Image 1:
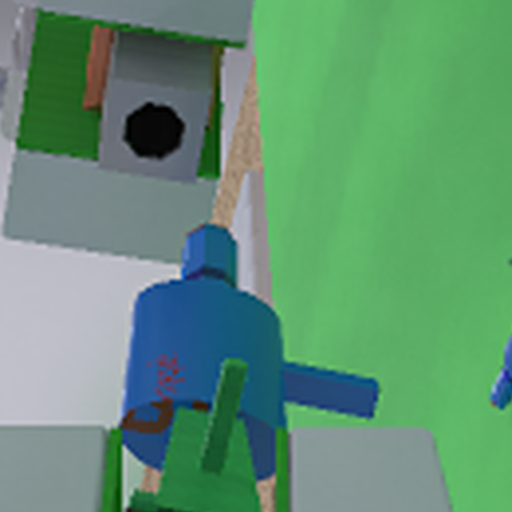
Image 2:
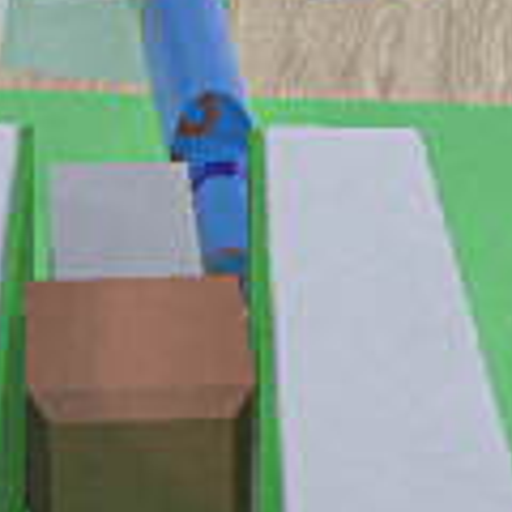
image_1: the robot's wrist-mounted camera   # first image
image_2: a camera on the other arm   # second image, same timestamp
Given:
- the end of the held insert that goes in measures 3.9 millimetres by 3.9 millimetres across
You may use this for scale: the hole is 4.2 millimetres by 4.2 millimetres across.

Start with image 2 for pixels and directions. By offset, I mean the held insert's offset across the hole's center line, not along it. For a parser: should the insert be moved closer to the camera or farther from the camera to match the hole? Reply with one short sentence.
It should be moved closer to the camera.

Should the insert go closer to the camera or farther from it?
Closer

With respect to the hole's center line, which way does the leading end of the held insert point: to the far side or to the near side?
far side
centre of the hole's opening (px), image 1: [154, 131]
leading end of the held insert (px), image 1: [210, 247]
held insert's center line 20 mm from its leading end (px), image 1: [206, 362]
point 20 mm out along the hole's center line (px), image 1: [149, 245]
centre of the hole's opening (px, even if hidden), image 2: [117, 224]
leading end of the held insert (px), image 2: [241, 279]
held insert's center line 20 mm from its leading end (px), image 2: [201, 112]
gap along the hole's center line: 3 mm
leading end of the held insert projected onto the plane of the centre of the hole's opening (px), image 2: [246, 310]
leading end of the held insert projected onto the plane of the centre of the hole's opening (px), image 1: [210, 228]
